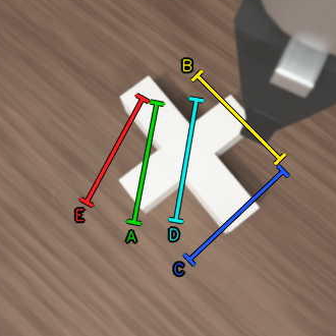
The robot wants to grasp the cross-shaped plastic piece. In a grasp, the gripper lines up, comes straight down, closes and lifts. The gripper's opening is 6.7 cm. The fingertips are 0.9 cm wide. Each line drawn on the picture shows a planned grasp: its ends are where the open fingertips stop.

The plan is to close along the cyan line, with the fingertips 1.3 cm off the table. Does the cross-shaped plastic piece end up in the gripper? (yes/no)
yes
